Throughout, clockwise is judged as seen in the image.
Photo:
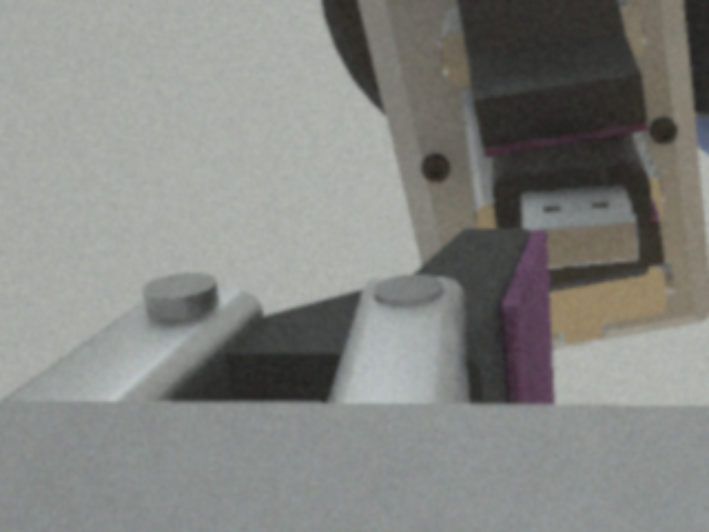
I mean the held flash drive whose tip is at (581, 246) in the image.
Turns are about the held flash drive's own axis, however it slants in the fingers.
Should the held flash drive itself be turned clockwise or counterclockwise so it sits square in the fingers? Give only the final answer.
counterclockwise
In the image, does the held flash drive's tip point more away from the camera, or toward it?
toward
